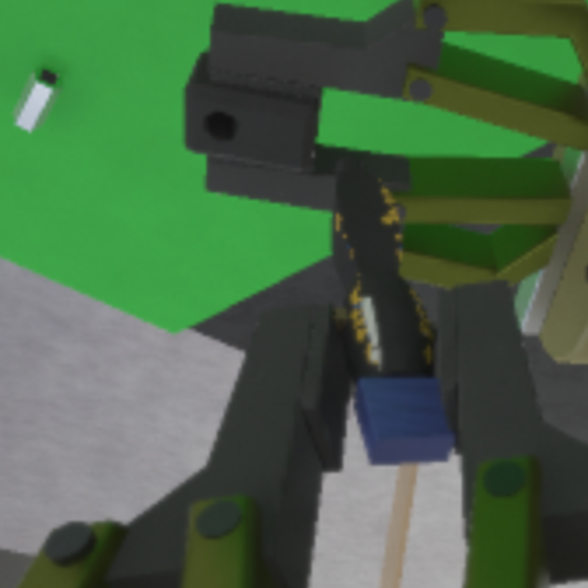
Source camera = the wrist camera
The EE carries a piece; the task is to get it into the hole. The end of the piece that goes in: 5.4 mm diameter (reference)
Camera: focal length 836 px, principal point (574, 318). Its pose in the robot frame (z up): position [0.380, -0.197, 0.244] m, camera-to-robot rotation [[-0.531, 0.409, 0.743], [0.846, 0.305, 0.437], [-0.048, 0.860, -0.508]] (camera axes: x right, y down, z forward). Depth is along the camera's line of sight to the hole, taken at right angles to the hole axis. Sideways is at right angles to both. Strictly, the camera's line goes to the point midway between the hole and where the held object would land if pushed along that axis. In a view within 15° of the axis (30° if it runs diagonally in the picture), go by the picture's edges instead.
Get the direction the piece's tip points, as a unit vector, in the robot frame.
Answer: [0.40, -0.16, -0.90]
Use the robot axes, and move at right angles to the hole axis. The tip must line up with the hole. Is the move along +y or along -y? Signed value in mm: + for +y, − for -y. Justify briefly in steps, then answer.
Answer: Move right ≈ -23.5 mm, along [-0.13, 0.99, -0.05]
Move farther from the camera ≈ 8.4 mm, along [0.93, 0.14, 0.34]
y: -23.5 × 0.99 + 8.4 × 0.14 = -22.1 mm
Answer: -22.1
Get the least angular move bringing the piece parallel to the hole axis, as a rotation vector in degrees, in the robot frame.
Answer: [9, 4, 3]
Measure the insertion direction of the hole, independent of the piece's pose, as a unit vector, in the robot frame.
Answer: [0.34, 0.00, -0.94]
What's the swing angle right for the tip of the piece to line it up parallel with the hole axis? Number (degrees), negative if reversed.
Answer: 10
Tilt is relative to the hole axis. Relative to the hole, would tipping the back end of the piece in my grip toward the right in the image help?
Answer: No
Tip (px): (349, 165)
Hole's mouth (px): (221, 126)
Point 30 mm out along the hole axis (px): (190, 217)
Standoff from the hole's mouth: 14.6 mm
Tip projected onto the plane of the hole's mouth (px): (353, 125)
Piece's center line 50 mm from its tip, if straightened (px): (327, 355)
